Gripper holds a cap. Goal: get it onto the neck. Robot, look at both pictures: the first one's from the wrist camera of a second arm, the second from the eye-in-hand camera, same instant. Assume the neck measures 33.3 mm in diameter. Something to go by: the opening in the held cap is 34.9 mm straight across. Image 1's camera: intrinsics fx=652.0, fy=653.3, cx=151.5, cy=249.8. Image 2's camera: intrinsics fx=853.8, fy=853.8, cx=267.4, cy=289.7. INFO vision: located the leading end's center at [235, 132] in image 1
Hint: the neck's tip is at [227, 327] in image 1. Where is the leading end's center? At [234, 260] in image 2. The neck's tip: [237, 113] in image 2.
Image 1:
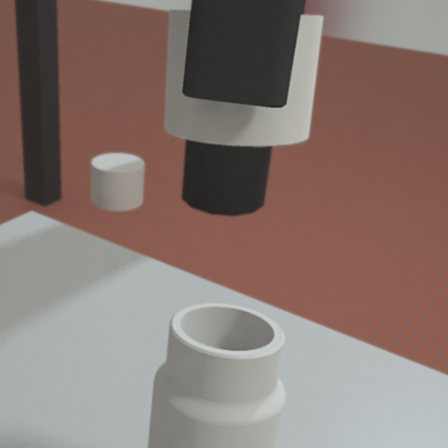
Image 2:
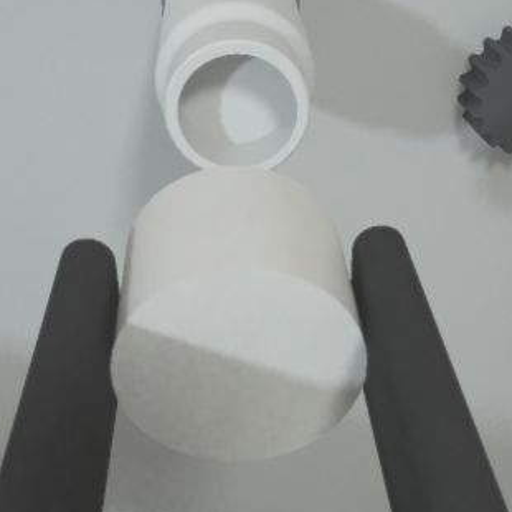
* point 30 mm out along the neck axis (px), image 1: [240, 229]
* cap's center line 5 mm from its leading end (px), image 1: [237, 112]
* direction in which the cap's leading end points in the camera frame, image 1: [-0.04, 0.94, 0.35]
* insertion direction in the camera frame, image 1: [-0.08, 0.93, 0.35]
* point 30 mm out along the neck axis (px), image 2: [241, 171]
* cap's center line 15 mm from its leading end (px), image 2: [236, 313]
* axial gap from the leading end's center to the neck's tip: 55.8 mm
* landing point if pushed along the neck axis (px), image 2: [228, 132]
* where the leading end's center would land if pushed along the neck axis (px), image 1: [212, 321]
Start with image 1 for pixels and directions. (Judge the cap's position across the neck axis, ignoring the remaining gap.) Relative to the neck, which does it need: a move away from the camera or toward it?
toward
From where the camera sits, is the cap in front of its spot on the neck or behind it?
behind
